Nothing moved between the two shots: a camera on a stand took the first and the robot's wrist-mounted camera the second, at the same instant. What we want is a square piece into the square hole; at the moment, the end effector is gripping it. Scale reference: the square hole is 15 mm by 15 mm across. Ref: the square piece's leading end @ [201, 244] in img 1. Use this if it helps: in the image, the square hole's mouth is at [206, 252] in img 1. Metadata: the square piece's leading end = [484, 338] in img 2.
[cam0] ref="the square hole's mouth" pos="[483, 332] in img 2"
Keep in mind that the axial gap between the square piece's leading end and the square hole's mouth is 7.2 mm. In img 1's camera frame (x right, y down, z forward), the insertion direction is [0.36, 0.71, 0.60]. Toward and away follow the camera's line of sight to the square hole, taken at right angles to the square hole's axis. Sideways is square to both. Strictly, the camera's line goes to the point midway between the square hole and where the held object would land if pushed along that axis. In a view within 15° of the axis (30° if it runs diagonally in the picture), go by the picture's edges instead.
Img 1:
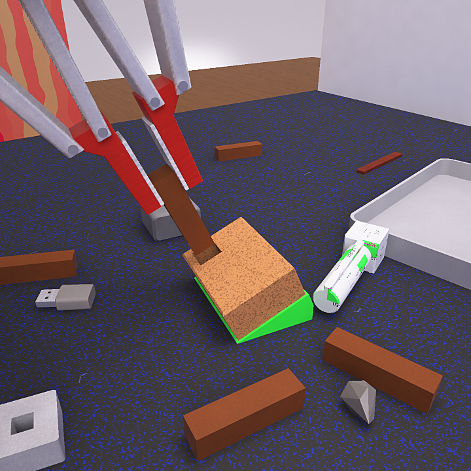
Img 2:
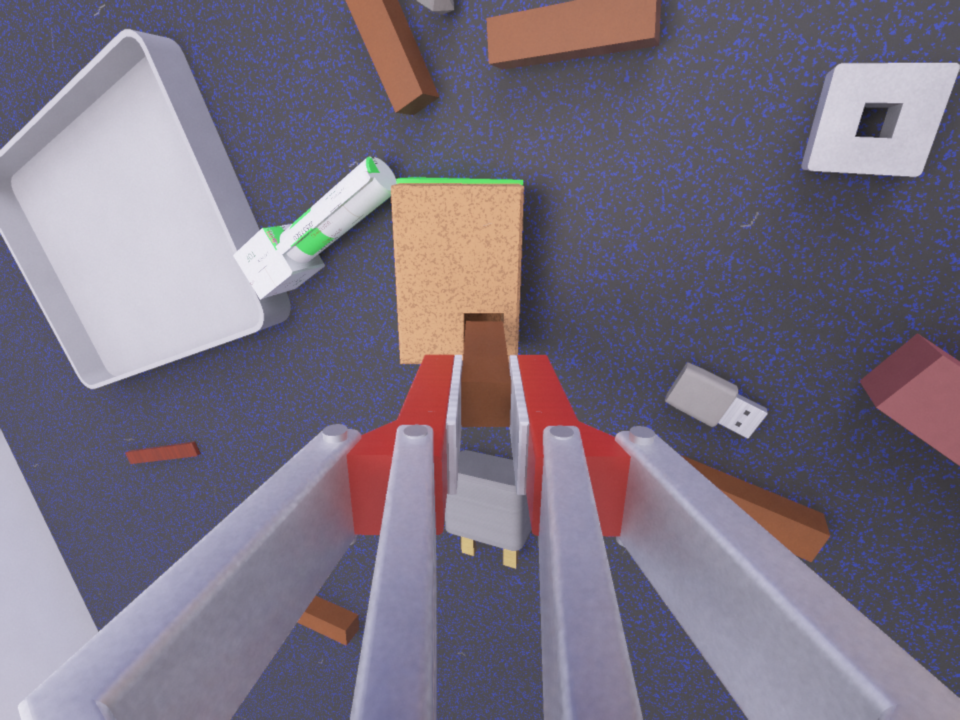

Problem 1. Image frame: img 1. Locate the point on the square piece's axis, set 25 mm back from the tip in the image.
[183, 213]

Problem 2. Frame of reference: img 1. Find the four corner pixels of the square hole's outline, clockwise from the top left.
[192, 253], [212, 240], [221, 251], [200, 265]

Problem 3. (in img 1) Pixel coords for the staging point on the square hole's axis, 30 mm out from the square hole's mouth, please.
[185, 216]

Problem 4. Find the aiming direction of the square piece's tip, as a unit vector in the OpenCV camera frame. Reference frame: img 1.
[0.37, 0.71, 0.60]

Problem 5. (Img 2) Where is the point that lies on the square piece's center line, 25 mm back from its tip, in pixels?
[484, 365]

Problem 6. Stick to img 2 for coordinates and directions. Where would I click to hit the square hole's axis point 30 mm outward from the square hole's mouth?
[483, 362]

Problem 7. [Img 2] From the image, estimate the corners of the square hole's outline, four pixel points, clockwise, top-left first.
[463, 312], [503, 313], [503, 351], [463, 351]

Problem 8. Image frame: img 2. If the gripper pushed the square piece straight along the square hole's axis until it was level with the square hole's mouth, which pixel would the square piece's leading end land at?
[484, 332]

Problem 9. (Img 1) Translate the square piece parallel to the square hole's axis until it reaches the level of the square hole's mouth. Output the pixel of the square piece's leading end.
[206, 252]
